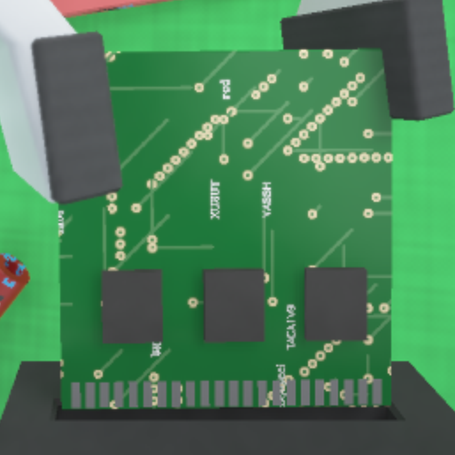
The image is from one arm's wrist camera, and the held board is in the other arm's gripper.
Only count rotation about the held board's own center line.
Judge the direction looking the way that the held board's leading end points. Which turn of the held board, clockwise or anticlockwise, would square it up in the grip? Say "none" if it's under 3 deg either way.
Anticlockwise
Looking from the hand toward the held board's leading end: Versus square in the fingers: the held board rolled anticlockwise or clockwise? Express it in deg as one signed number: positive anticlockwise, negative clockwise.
-22
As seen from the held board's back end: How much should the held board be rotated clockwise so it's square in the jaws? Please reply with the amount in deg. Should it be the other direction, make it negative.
-22
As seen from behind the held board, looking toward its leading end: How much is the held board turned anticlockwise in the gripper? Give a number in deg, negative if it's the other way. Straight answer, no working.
-22
